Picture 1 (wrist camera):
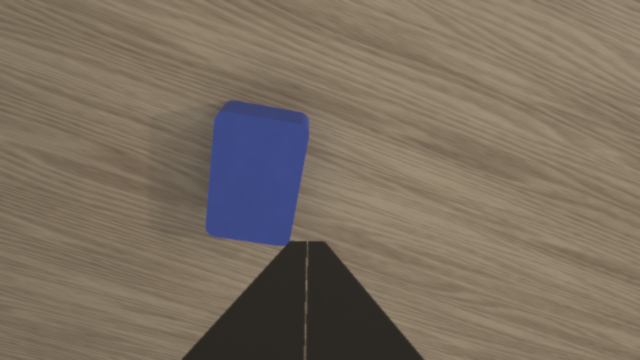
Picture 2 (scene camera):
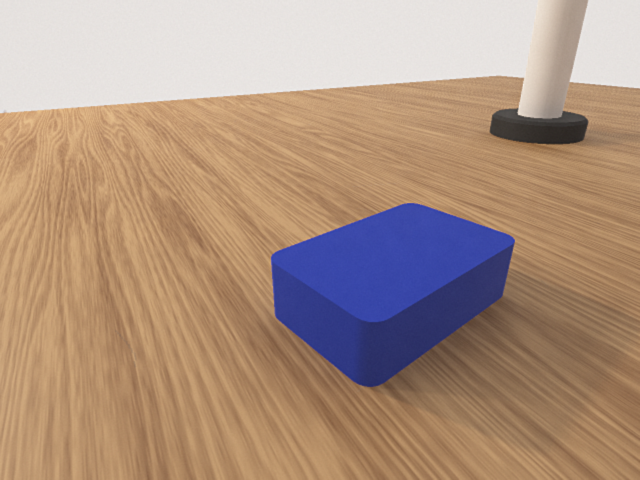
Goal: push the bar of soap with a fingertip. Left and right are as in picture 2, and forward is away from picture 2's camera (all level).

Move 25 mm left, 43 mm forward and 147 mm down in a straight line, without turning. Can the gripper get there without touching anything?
Yes.
